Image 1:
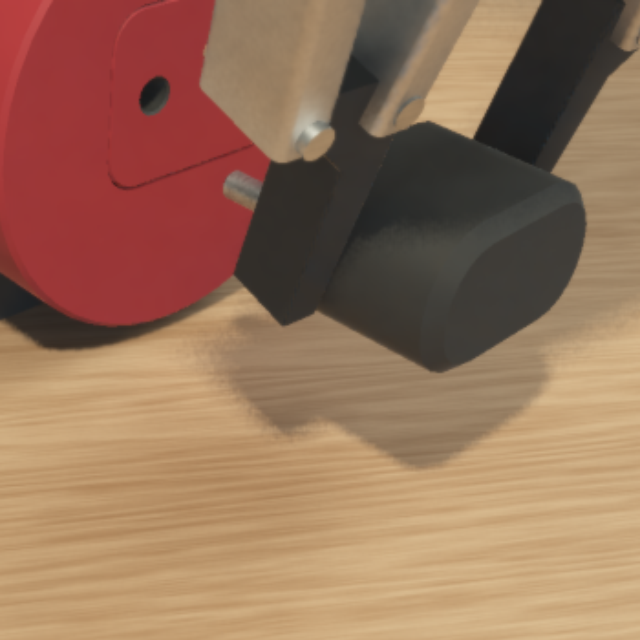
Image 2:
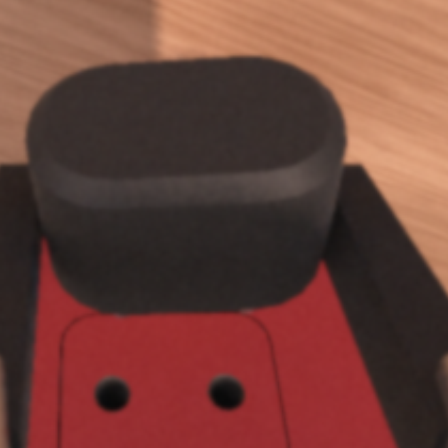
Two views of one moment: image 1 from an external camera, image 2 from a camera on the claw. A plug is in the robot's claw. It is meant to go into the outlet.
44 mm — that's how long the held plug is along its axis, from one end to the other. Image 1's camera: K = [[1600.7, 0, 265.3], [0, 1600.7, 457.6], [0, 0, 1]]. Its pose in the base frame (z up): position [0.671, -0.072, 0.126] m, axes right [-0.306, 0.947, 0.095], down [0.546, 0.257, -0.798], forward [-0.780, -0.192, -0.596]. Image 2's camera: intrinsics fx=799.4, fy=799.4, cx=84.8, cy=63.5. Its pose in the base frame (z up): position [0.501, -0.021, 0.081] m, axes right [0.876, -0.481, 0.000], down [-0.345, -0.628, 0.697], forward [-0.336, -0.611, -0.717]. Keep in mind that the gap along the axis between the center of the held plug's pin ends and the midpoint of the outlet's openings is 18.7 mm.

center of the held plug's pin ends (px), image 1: (273, 165)
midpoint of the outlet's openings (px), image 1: (200, 81)
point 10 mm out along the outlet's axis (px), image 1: (245, 104)
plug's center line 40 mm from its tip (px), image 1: (490, 269)
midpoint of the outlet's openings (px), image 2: (169, 393)
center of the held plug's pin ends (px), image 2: (183, 304)
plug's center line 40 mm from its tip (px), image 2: (182, 138)
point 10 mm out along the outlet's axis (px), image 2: (171, 366)
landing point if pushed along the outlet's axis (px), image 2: (178, 359)
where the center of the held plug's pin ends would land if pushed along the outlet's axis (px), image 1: (188, 119)
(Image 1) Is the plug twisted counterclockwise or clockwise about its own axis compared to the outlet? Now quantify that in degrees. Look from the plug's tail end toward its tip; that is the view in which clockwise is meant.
0°
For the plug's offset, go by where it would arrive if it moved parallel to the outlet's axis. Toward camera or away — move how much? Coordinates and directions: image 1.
1 mm toward the camera.
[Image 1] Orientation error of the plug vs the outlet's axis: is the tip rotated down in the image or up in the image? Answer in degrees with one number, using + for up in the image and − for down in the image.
-2
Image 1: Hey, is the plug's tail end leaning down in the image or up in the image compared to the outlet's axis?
up
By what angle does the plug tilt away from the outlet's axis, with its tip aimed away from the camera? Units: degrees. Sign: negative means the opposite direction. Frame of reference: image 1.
-2
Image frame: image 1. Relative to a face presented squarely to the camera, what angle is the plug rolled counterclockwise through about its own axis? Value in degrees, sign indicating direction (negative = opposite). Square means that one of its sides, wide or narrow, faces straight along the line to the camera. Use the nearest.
+32
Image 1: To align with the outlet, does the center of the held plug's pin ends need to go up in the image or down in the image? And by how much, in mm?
up, 6 mm
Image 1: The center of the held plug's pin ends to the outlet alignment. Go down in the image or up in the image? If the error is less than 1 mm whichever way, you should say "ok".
up
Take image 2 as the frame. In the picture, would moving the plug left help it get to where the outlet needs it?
Yes
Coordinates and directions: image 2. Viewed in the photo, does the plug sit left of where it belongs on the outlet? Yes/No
No
